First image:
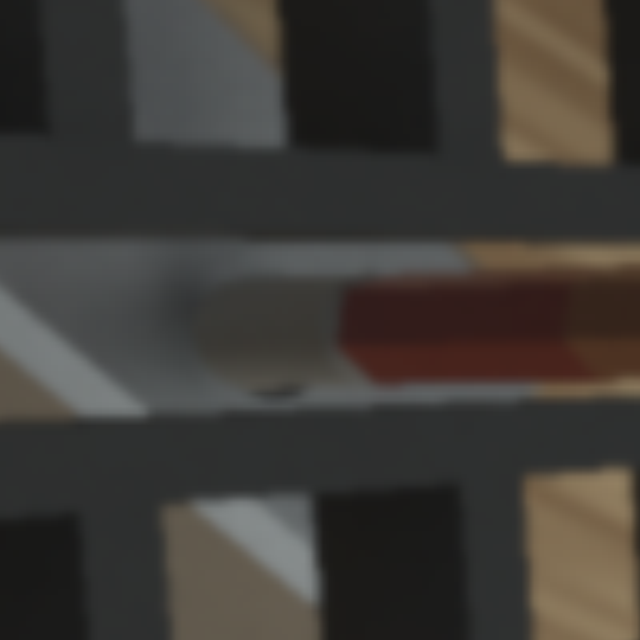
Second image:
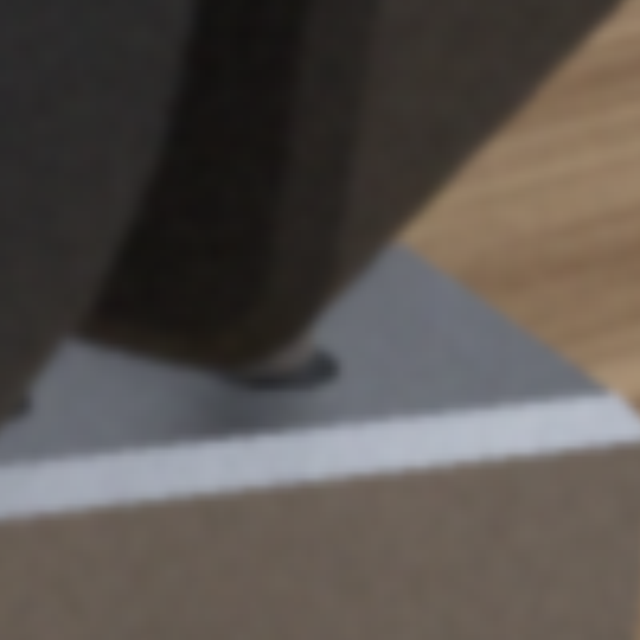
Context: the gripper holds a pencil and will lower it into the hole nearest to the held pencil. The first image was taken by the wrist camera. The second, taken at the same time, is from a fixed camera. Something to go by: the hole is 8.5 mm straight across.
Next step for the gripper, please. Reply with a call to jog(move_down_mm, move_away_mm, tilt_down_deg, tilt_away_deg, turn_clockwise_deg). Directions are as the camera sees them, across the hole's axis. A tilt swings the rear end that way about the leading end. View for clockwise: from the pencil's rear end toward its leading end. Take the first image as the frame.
jog(0.3, 3.4, -2, 0, 0)
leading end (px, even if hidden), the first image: (235, 334)
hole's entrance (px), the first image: (272, 335)
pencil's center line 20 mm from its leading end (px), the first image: (444, 328)
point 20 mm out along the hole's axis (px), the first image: (476, 316)
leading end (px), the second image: (246, 360)
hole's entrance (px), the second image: (264, 362)
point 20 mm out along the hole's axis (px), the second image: (300, 24)
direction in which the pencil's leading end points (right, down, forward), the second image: [-0.12, 0.94, 0.32]
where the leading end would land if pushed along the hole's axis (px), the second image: (244, 381)
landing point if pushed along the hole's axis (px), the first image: (223, 335)
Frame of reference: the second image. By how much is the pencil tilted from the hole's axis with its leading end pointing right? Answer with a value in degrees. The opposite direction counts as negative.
-2
